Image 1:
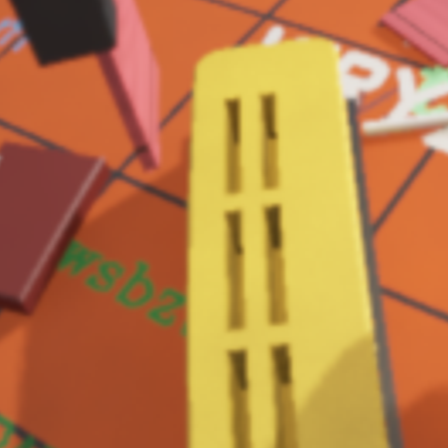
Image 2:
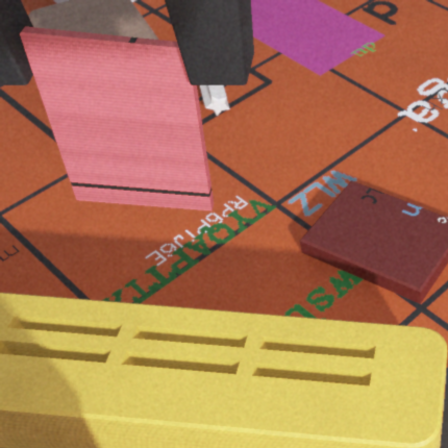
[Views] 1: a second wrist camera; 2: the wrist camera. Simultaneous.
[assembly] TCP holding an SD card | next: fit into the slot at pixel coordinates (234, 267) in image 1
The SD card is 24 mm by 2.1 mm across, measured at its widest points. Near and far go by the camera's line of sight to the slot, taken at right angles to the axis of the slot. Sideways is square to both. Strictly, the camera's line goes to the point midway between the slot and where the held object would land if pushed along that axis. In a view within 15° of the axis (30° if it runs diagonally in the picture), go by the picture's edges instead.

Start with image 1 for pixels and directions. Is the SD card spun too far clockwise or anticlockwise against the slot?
anticlockwise
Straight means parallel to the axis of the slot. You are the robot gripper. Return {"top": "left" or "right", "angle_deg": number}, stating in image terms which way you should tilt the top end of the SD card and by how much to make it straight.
{"top": "right", "angle_deg": 3.1}
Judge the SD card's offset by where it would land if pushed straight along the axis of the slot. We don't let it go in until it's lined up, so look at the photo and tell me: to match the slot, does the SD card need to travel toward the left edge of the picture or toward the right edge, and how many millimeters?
Toward the right edge, 5.0 mm
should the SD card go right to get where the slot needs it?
yes
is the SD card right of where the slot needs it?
no
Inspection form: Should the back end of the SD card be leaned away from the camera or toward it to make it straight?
The back end should be leaned 6.9° toward the camera.
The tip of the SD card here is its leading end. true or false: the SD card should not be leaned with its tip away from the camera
false
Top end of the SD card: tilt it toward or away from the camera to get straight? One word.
toward
